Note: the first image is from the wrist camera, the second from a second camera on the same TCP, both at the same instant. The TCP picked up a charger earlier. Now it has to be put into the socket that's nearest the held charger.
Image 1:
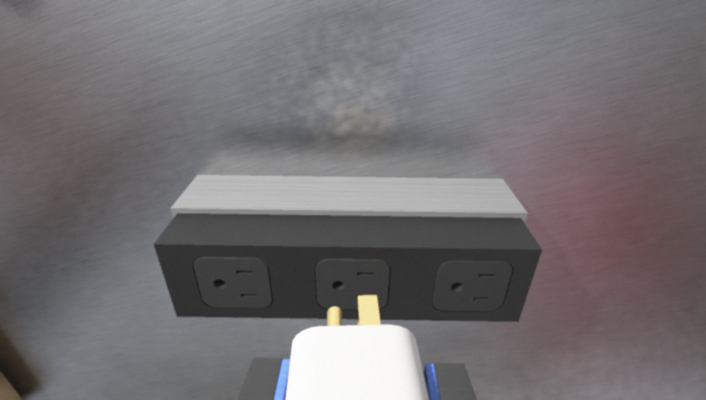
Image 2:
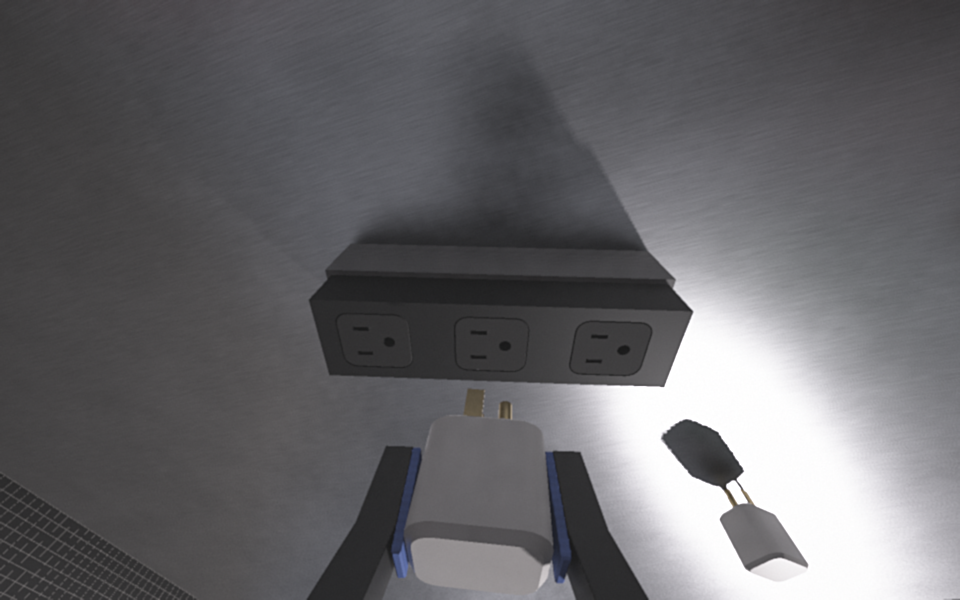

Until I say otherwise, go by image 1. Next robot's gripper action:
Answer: Swing the charger's tail end 2.8° left, pivoting on its tip. Shift the charger 9.7 mm farther from the camera. Then push it straight in.
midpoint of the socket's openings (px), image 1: (352, 285)
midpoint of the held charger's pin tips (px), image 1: (351, 310)
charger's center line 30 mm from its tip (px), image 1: (355, 392)
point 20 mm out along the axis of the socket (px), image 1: (352, 324)
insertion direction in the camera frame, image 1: [0.01, -0.51, 0.86]
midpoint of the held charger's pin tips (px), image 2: (489, 403)
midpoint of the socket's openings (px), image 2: (490, 345)
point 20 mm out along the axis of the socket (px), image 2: (490, 379)
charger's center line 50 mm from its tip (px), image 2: (477, 554)
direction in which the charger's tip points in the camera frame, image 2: [0.09, -0.50, 0.86]
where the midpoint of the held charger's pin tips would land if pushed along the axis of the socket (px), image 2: (490, 363)
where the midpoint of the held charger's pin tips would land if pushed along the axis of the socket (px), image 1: (352, 267)
